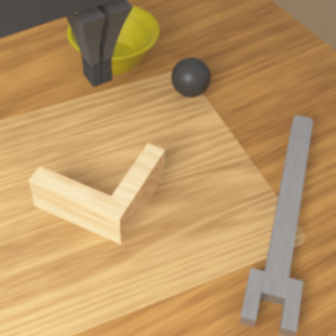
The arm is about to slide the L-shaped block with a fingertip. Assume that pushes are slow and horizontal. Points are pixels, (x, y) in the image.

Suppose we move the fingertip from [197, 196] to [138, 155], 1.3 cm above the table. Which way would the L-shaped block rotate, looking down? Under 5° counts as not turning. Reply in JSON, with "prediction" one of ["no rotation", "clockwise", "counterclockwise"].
{"prediction": "counterclockwise"}
